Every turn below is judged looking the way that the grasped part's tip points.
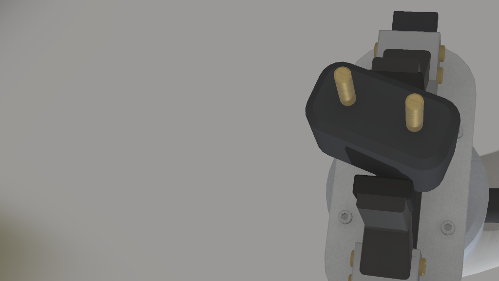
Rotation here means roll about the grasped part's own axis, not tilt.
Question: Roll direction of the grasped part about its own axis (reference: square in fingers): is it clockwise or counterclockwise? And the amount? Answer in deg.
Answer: 17.3° counterclockwise
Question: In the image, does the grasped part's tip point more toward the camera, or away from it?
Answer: Toward
